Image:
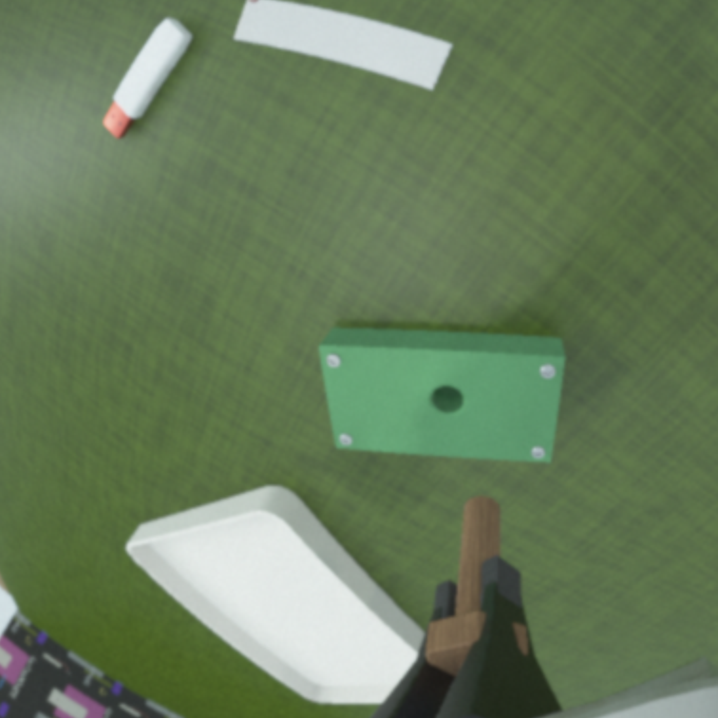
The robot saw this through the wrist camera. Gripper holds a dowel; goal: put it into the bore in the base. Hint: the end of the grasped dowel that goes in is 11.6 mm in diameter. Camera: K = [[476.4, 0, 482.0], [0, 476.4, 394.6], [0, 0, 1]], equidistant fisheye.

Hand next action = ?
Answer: Tilt the dowel's back end 2 degrees away from the camera, pivoting on its leading end. Shift the dowel 17 mm left and 13 mm toward the camera. Then guide it straight in.
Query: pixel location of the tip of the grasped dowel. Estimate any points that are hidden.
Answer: (482, 509)
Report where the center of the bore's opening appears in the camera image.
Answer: (447, 401)
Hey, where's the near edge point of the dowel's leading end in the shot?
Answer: (484, 496)
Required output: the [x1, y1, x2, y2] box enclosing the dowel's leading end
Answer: [464, 496, 500, 521]
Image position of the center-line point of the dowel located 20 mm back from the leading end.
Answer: (480, 556)
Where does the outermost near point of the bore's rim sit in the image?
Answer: (448, 387)
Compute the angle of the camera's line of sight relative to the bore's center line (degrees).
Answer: 34 degrees
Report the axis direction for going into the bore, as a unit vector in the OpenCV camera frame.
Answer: [0.06, -0.53, 0.84]
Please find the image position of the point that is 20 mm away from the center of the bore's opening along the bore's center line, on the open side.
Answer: (440, 433)
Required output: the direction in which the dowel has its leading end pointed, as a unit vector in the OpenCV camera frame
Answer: [0.03, -0.51, 0.86]
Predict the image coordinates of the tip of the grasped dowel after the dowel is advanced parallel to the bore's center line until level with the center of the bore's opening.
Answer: (488, 436)
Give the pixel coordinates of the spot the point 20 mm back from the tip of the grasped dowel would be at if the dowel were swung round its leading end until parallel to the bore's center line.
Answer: (477, 557)
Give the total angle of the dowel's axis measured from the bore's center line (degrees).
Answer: 3 degrees
